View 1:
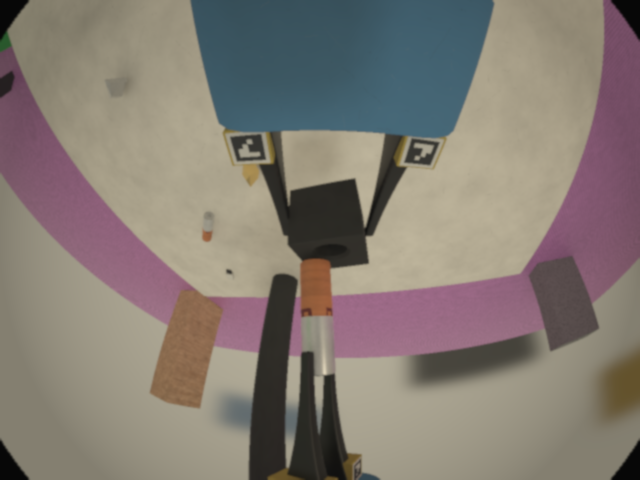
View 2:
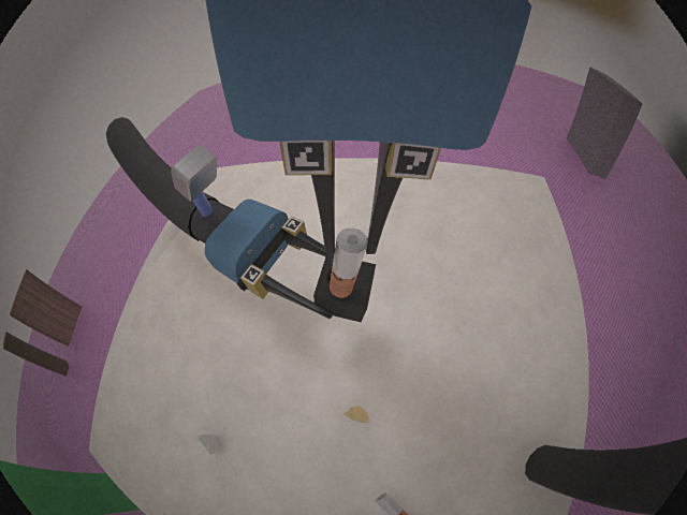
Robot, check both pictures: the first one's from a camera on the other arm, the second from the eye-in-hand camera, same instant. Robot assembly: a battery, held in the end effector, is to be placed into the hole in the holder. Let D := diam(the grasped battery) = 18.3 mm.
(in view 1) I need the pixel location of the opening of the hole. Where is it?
(330, 252)
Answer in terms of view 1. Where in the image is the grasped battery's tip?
(315, 263)
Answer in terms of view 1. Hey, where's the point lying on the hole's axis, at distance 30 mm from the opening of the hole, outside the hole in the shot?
(333, 302)
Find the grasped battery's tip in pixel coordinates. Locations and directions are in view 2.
(341, 287)
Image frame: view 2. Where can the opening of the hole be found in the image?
(340, 277)
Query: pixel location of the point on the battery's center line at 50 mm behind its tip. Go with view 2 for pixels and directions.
(349, 253)
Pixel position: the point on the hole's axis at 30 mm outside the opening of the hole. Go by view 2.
(342, 258)
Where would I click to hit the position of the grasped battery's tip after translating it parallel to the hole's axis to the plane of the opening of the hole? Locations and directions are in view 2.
(340, 289)
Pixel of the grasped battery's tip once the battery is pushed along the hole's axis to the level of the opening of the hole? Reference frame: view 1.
(314, 256)
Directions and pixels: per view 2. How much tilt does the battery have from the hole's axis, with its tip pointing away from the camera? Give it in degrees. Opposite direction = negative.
0
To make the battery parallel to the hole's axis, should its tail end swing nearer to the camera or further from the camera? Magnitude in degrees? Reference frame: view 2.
0°
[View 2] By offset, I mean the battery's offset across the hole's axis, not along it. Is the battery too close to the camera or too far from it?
Too close
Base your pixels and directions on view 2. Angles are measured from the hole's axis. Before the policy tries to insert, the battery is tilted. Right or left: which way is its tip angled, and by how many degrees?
Left, 3 degrees
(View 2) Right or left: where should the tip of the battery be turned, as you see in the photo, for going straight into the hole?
right
